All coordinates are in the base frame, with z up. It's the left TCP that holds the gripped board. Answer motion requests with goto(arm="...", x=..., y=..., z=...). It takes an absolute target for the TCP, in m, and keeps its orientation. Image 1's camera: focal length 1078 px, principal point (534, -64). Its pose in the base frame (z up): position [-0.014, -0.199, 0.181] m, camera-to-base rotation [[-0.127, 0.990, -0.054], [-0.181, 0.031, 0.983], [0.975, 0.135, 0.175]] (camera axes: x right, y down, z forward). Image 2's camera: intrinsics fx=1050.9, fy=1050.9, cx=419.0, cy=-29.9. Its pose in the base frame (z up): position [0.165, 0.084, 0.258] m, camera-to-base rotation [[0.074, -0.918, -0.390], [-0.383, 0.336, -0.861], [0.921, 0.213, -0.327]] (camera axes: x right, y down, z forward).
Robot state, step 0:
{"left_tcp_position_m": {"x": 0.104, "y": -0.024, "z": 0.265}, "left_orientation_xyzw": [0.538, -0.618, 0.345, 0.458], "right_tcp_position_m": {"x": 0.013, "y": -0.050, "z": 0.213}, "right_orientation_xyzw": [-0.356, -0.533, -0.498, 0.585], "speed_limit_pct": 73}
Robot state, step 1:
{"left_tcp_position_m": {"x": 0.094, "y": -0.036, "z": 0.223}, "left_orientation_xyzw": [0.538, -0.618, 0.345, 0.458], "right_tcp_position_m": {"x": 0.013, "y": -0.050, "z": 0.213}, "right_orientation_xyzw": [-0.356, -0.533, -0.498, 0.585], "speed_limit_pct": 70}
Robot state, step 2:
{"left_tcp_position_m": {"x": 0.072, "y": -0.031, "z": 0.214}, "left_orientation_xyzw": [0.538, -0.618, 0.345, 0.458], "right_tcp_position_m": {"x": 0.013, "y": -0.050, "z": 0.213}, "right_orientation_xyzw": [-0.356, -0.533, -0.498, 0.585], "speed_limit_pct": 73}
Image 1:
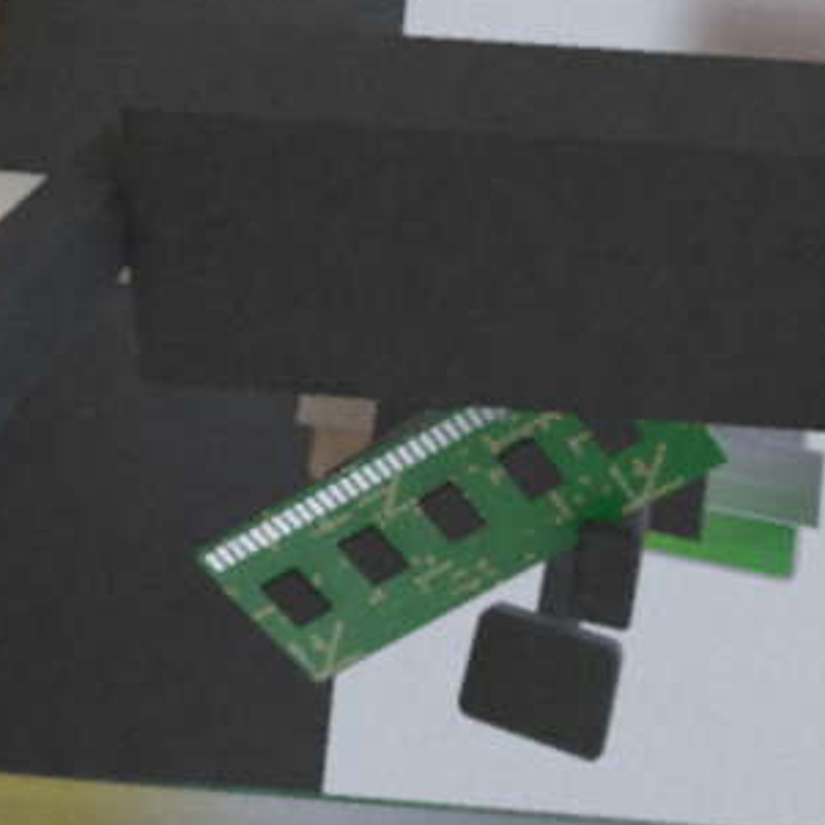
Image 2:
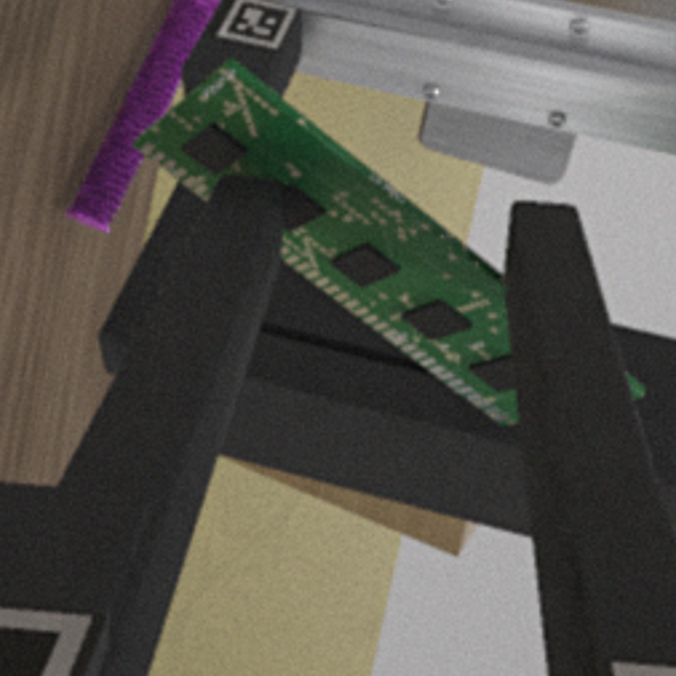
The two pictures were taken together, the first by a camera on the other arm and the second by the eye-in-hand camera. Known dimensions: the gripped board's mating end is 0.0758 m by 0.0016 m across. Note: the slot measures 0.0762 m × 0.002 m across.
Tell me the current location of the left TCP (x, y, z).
{"x": 0.072, "y": -0.031, "z": 0.214}

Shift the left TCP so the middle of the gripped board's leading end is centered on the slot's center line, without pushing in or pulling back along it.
goto(arm="left", x=0.072, y=-0.034, z=0.224)

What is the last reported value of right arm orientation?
[-0.356, -0.533, -0.498, 0.585]

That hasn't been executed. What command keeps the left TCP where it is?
goto(arm="left", x=0.072, y=-0.031, z=0.214)
